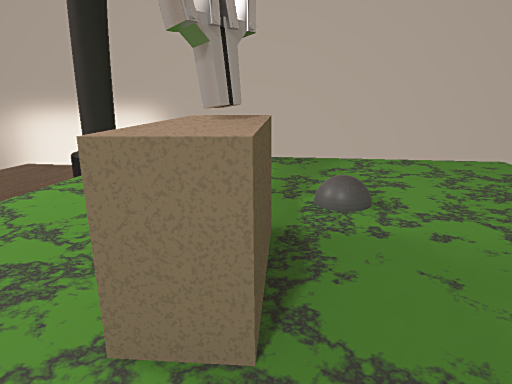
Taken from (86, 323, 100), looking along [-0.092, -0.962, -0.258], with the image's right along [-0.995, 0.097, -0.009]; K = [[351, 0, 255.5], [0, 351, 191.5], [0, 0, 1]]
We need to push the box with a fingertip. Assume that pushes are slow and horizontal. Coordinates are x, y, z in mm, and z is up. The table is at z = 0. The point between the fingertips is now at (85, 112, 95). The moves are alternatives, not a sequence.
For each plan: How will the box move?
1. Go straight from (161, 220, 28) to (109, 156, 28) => It slides, and turns counterclockwise by about 20° (seen from above).
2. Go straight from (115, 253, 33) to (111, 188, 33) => It slides along with almost no turn.
